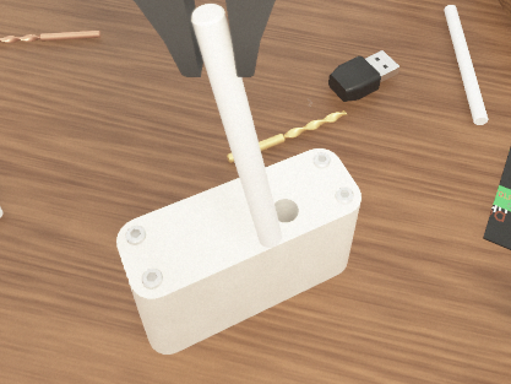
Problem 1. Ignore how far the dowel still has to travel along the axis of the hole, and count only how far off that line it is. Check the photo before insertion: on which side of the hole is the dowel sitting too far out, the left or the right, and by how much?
The left, 3.5 mm
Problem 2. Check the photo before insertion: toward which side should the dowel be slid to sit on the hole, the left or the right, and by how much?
The right, 3.5 mm
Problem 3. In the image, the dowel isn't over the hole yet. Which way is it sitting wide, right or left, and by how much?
Left, 3.5 mm
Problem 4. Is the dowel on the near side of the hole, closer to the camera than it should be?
Yes
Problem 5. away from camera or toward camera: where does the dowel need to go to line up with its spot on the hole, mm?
away from camera, 19.1 mm
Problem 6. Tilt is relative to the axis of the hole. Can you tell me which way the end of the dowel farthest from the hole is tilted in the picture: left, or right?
Left
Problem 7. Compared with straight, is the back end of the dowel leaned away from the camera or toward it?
Away from the camera
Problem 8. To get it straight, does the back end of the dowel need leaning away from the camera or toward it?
Toward the camera
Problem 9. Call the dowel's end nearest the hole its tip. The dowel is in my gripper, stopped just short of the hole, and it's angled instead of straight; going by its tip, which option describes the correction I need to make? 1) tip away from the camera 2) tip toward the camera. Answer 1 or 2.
1
